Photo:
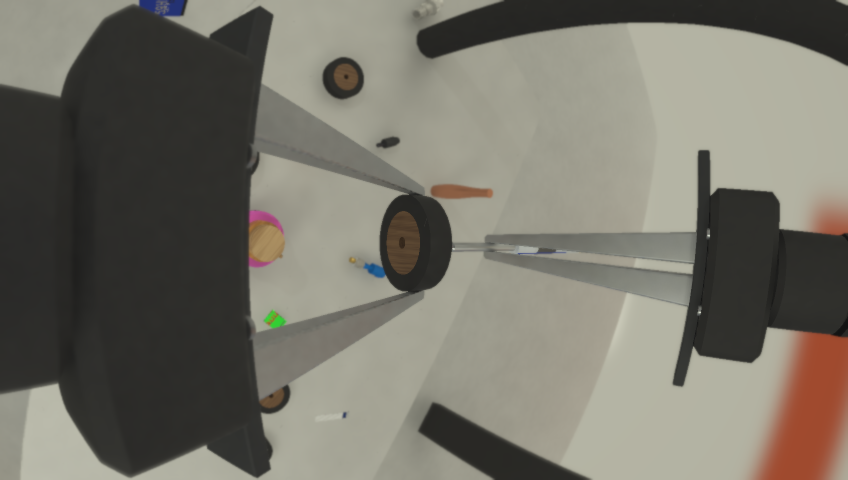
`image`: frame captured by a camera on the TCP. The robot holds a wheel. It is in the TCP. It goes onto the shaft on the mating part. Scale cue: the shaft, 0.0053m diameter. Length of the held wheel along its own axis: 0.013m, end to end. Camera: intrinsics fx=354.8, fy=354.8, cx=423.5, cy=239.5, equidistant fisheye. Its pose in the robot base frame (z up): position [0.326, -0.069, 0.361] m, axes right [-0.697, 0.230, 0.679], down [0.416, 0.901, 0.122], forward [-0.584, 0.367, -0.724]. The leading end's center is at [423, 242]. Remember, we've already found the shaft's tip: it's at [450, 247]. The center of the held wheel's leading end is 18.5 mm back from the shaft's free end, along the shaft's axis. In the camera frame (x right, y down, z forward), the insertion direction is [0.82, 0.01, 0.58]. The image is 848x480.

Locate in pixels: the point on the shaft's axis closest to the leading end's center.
[423, 247]

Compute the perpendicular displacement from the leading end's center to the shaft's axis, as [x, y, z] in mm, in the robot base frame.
[1.0, 2.0, 0.3]

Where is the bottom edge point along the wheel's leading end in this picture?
[423, 289]

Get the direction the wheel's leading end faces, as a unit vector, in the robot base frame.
[-0.90, 0.41, 0.14]

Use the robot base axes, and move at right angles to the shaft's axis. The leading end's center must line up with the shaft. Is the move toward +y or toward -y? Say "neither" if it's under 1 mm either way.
+y

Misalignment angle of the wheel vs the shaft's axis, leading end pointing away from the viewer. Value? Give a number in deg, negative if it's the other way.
0

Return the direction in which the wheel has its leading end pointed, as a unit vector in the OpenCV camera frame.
[0.82, 0.01, 0.57]

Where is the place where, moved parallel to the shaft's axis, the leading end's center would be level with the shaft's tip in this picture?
[450, 243]

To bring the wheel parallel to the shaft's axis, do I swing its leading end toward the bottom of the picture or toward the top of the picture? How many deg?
0°
